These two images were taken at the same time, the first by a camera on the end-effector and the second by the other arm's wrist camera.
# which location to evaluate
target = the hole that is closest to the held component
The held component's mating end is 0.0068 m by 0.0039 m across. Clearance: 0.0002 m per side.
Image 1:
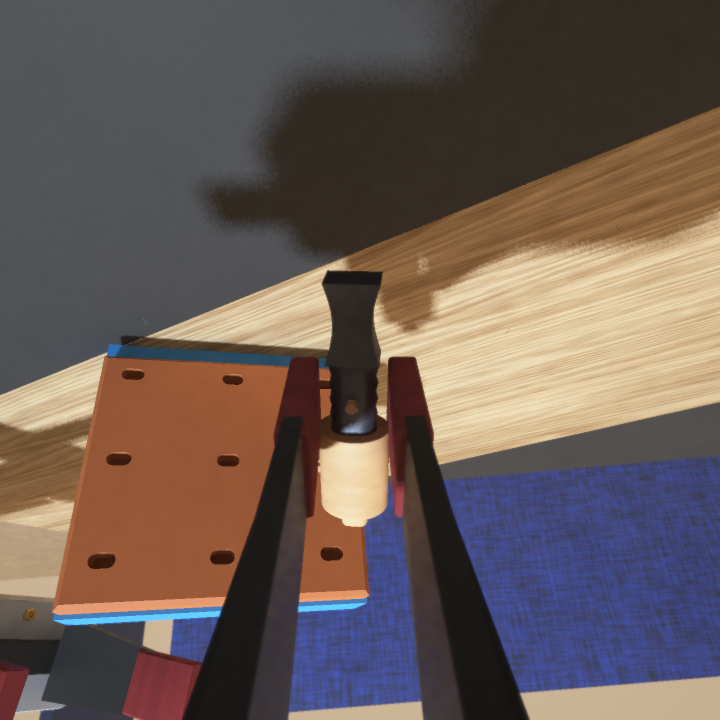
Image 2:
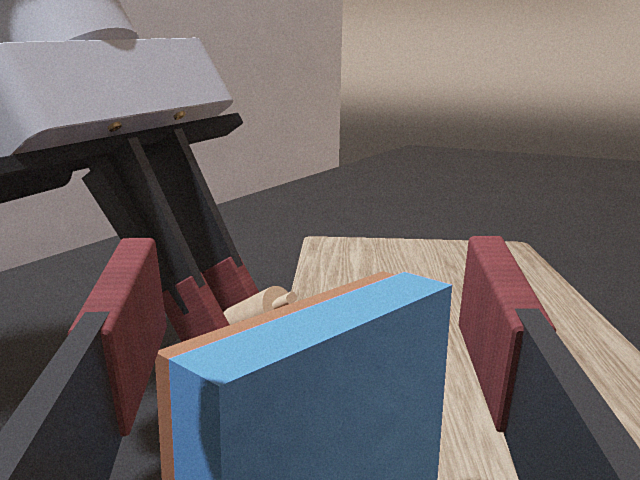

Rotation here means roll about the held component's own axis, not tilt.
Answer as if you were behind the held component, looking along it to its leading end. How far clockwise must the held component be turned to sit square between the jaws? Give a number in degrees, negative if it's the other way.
-5.6
